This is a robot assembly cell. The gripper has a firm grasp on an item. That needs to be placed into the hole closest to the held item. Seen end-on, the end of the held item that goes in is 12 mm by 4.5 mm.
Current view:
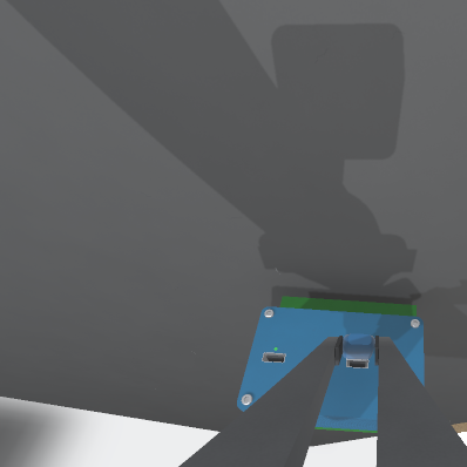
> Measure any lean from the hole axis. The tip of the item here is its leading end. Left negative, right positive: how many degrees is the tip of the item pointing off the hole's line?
-3°
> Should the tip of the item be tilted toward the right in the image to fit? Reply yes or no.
yes
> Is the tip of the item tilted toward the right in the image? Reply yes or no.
no
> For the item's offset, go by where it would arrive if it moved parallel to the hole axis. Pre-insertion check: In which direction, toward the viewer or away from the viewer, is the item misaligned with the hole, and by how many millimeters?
Away from the viewer, 1 mm
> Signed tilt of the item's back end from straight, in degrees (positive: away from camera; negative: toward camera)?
-10°
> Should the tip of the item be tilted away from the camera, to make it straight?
No
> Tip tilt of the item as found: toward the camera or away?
As found, the tip is tilted 10° away from the camera.
